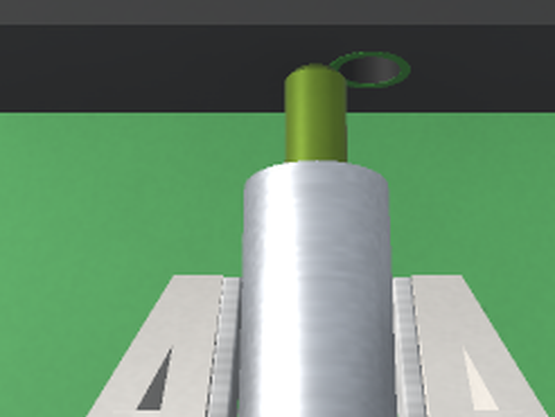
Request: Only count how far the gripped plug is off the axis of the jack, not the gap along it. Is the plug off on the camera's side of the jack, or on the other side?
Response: the camera's side
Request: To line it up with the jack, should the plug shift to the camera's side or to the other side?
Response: the other side
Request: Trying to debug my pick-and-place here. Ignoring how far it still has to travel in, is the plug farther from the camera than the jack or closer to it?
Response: Closer
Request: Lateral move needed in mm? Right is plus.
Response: 5.0 mm
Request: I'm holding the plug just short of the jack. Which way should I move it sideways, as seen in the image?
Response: Right.
